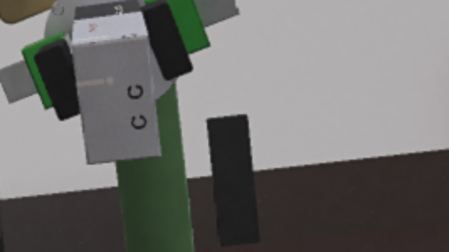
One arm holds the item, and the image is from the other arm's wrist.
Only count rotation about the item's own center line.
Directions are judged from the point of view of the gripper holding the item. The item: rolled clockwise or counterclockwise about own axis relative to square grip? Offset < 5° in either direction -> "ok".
Counterclockwise
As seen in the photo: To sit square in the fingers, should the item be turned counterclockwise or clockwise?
Counterclockwise
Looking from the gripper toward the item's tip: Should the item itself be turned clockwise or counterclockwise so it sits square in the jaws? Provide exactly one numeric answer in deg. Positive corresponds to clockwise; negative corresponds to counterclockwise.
14.6
